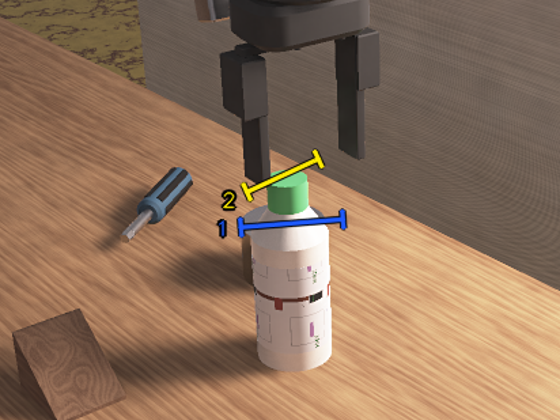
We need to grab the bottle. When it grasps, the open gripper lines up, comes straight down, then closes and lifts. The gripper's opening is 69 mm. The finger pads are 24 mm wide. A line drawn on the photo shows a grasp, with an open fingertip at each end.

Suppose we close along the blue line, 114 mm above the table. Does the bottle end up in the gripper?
No
